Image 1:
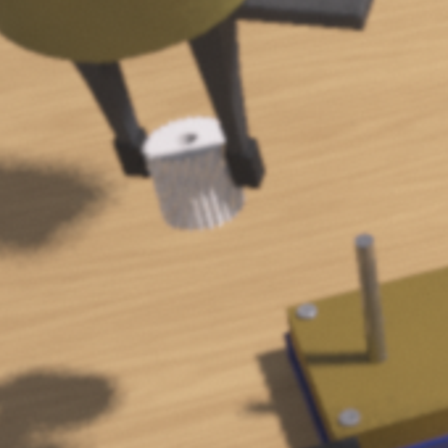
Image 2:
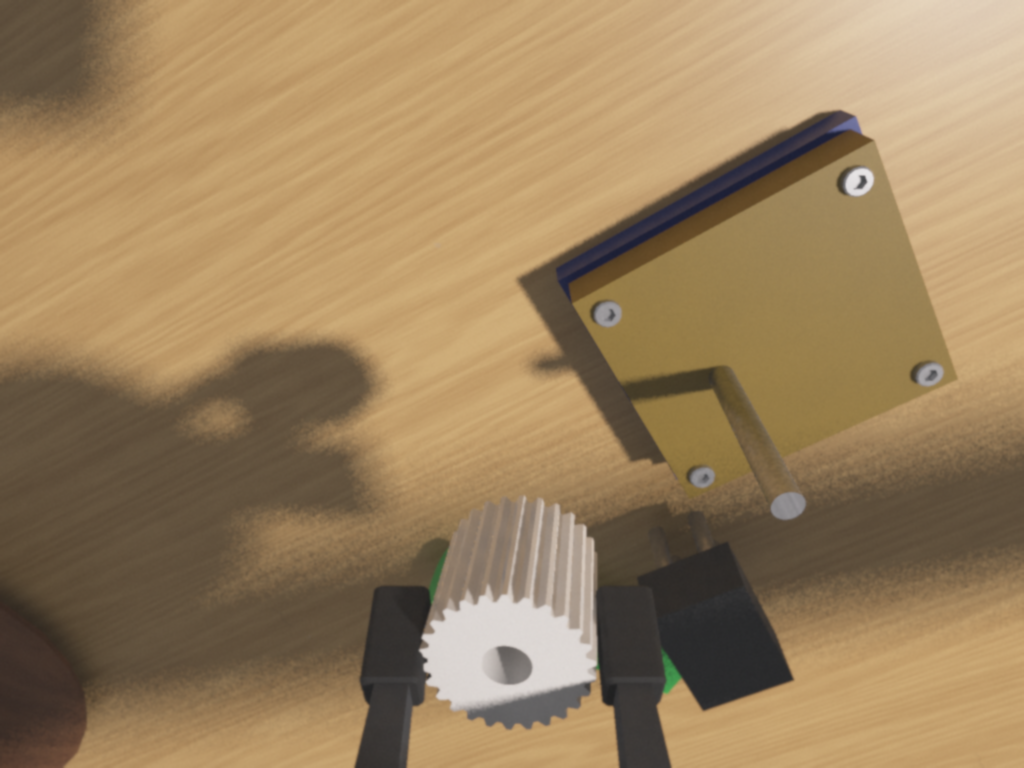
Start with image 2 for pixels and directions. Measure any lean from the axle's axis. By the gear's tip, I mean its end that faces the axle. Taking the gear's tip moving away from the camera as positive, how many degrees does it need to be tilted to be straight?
-6°
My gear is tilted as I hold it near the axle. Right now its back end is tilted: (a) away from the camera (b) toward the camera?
b
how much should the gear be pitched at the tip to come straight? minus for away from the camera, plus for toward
+6°
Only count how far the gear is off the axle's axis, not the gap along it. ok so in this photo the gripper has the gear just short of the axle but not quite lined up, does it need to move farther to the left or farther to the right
farther to the right
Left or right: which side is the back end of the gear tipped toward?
Left
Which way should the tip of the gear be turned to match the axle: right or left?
Left
